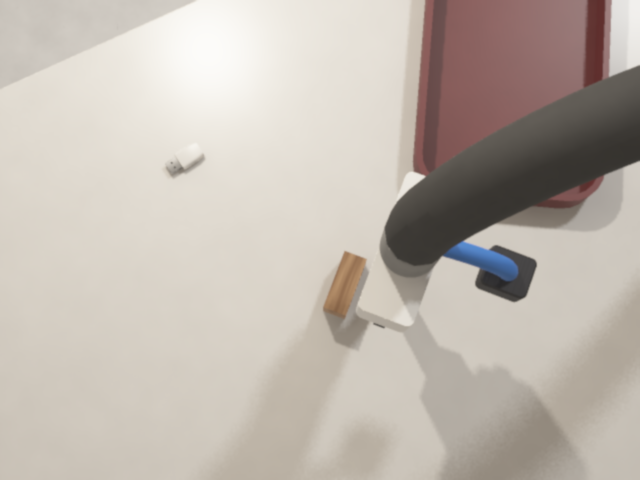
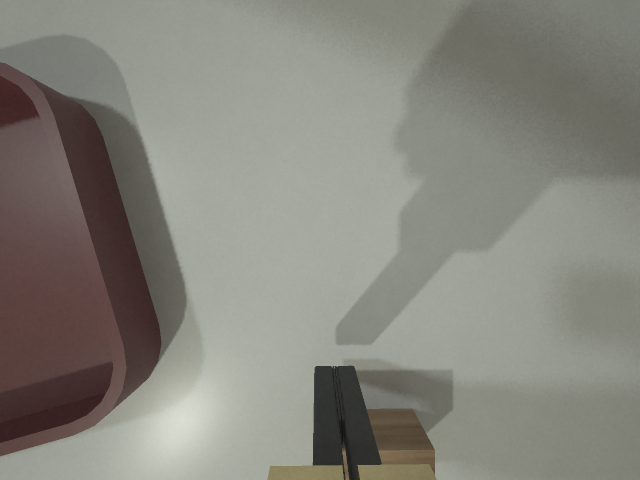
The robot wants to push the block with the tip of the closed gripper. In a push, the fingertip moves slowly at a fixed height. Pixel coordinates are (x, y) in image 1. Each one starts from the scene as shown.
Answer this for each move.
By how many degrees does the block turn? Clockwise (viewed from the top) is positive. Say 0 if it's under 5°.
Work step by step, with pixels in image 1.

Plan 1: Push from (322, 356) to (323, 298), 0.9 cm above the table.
Center of mass: (344, 285)
Looking along the push, its line passes 1.9 cm left of the center of mass.
Pushing on the left turns it clockwise.
Answer: 19

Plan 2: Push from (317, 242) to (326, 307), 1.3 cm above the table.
Center of mass: (344, 285)
Looking along the push, its line passes 1.9 cm right of the center of mass.
Pushing on the right turns it counterclockwise.
Answer: -14

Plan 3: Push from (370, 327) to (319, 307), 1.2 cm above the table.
Center of mass: (344, 285)
Looking along the push, its line passes 2.6 cm left of the center of mass.
Pushing on the left turns it clockwise.
Answer: 46

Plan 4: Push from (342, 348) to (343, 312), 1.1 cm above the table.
Center of mass: (344, 285)
The line of the push goes through the center of mass.
That leaves almost no lever to turn it.
Answer: 0

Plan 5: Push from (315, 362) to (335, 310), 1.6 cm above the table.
Center of mass: (344, 285)
The line of the push goes through the center of mass.
That leaves almost no lever to turn it.
Answer: 0

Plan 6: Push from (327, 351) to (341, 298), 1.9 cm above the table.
Center of mass: (344, 285)
The line of the push goes through the center of mass.
That leaves almost no lever to turn it.
Answer: 0

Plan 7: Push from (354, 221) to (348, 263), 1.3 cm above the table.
Center of mass: (344, 285)
The line of the push goes through the center of mass.
That leaves almost no lever to turn it.
Answer: 0

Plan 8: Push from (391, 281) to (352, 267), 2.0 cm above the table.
Center of mass: (344, 285)
Looking along the push, its line passes 1.7 cm right of the center of mass.
Pushing on the right turns it counterclockwise.
Answer: -25
